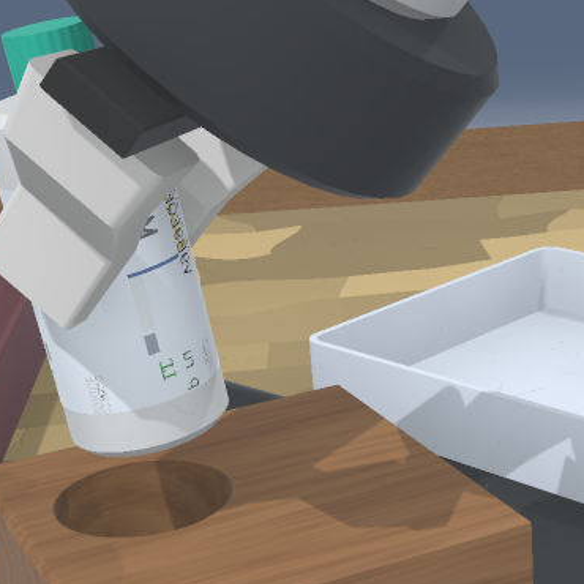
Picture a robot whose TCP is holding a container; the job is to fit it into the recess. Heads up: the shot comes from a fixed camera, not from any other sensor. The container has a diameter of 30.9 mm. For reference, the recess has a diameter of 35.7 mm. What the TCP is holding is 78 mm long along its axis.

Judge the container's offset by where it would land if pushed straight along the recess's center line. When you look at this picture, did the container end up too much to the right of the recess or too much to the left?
right
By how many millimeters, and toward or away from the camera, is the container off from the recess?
3.0 mm toward the camera.
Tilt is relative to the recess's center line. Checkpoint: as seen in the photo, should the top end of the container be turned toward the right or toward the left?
right
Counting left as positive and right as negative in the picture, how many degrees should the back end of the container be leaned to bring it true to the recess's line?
-7°
